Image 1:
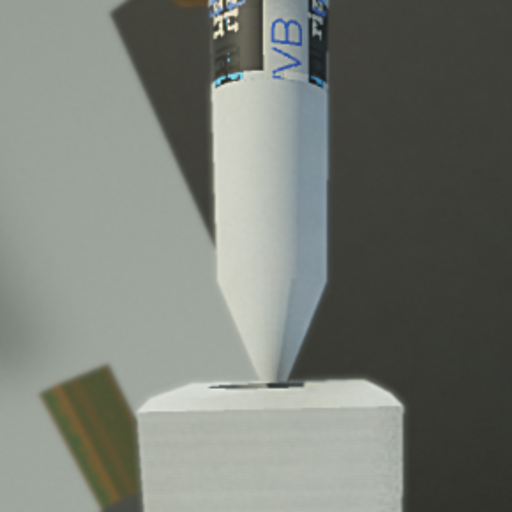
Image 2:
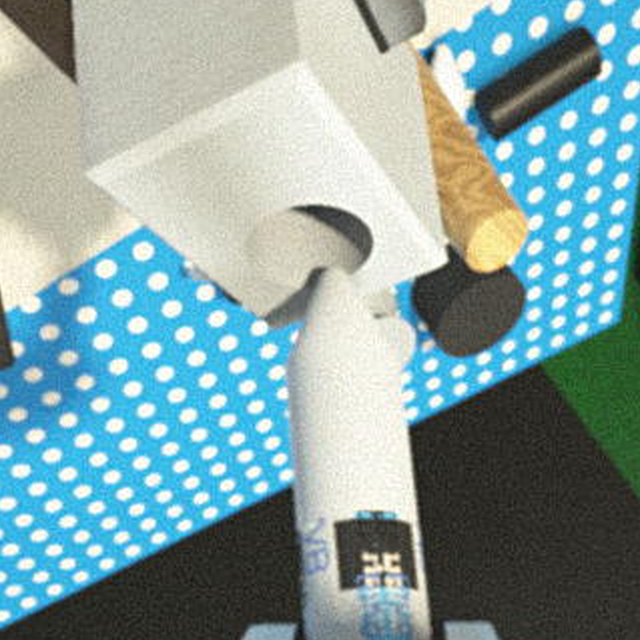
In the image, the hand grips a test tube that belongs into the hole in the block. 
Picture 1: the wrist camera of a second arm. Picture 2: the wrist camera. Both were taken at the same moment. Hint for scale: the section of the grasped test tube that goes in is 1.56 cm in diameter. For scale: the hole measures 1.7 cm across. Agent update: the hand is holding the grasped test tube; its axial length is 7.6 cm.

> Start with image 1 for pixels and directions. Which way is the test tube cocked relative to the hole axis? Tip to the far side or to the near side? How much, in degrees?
far side, 1°
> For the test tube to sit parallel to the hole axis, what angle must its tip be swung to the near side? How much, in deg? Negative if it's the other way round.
1
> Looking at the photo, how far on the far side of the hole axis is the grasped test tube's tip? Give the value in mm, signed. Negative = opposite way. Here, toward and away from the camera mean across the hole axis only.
7.0
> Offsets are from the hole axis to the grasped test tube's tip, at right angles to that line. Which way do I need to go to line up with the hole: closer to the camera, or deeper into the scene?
Closer to the camera.
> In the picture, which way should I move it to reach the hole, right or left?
left
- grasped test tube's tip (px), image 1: (273, 381)
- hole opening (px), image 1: (268, 385)
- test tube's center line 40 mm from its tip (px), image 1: (269, 76)
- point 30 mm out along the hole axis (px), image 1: (261, 148)
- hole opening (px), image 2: (310, 248)
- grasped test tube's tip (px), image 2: (333, 277)
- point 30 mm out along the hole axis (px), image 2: (334, 457)
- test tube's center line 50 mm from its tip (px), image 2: (367, 623)
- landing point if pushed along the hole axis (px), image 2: (333, 275)
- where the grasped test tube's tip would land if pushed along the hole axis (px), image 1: (273, 383)
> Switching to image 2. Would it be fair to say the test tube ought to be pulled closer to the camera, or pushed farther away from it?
pulled
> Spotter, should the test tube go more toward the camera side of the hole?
Yes
